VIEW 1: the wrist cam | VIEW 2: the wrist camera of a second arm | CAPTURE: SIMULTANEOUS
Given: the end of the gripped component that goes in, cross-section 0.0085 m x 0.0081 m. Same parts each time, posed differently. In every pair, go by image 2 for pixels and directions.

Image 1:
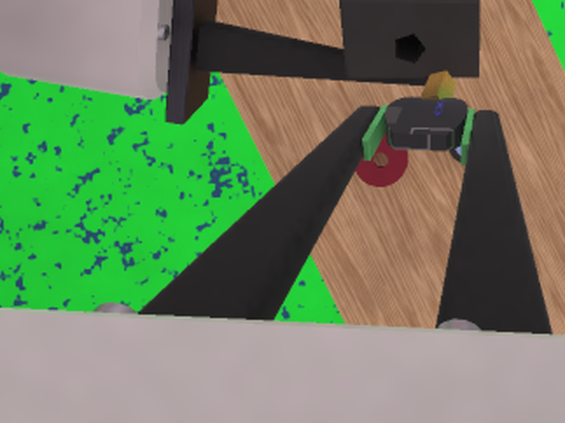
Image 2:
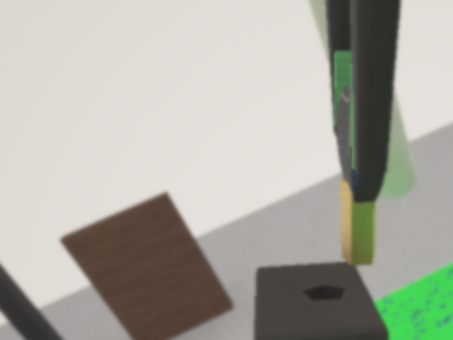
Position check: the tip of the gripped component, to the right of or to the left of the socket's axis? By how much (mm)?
8.3 mm right
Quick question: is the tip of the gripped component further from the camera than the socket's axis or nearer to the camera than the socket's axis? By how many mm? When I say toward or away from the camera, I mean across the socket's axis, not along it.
11.2 mm further
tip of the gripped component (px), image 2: (359, 259)
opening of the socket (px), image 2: (325, 292)

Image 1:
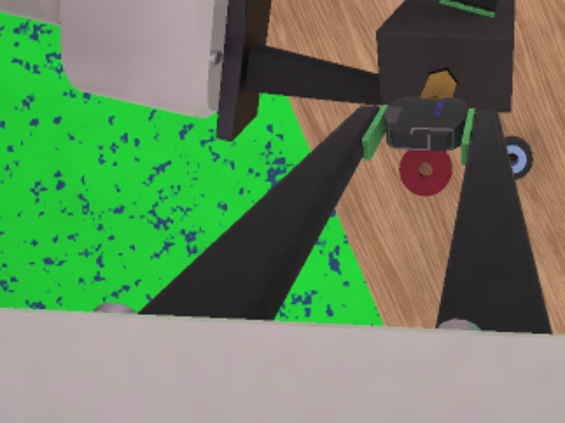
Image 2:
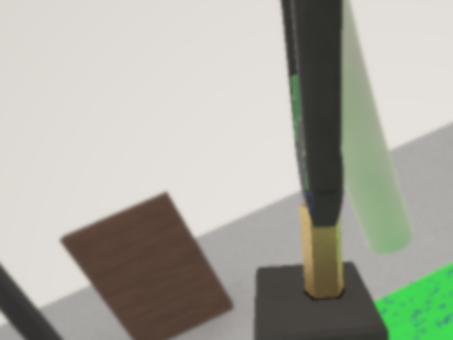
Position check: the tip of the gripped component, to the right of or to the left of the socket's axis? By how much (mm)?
0.0 mm
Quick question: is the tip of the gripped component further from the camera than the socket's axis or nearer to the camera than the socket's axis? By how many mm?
0.0 mm
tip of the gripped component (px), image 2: (325, 291)
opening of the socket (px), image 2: (325, 292)

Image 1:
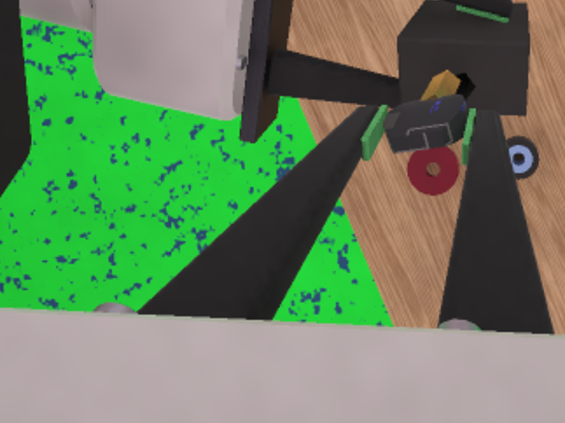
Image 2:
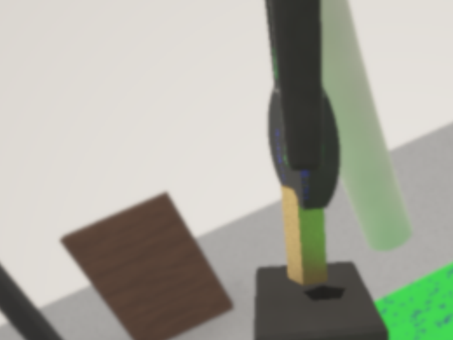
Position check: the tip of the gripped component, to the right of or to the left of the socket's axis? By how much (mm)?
3.1 mm left
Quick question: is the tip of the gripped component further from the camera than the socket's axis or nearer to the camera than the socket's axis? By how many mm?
3.8 mm nearer
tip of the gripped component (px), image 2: (309, 277)
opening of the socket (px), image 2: (325, 292)
